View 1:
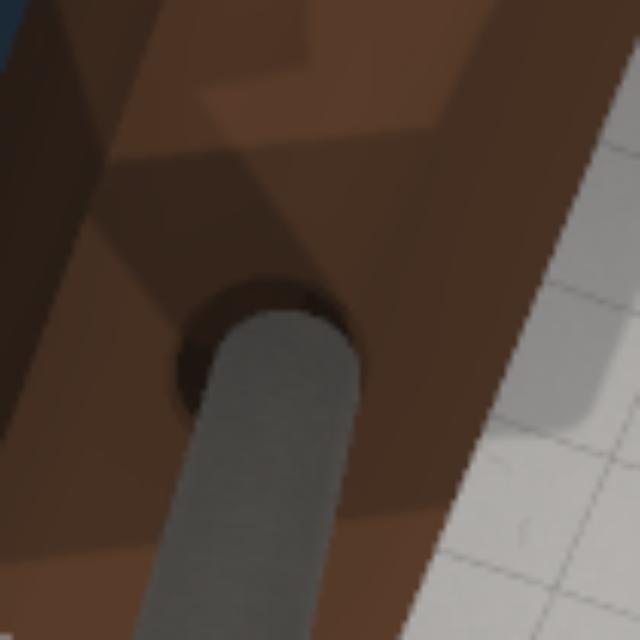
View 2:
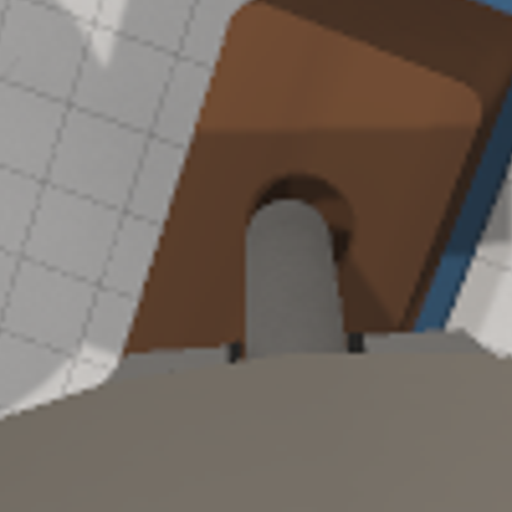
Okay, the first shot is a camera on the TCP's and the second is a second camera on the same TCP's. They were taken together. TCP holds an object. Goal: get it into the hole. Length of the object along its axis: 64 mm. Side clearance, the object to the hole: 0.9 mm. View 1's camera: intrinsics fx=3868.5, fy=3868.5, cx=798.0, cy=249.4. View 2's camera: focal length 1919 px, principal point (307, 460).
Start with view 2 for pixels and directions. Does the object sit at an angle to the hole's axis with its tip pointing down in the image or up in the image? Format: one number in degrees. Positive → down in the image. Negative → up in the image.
1
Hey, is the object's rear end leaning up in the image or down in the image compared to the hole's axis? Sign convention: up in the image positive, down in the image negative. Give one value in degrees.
1
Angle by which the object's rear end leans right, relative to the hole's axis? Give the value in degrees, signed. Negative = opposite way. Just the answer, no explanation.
14
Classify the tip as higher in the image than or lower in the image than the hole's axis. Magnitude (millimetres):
Lower, 1 mm
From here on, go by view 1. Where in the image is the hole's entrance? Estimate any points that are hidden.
(268, 370)
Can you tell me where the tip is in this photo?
(286, 378)
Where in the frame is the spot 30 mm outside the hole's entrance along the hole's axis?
(365, 620)
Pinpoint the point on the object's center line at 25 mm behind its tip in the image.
(232, 595)
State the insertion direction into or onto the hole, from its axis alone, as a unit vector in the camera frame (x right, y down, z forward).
[-0.27, -0.35, 0.90]
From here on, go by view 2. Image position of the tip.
(288, 240)
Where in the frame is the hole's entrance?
(300, 228)
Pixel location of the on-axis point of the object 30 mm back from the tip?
(295, 344)
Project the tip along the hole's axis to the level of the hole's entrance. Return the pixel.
(294, 233)
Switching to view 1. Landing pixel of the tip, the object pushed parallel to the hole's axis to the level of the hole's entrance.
(279, 360)
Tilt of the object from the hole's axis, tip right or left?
Right
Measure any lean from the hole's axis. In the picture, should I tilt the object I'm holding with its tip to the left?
Yes
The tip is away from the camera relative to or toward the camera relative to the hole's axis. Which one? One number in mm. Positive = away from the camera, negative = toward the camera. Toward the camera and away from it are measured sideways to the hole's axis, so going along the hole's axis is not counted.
0
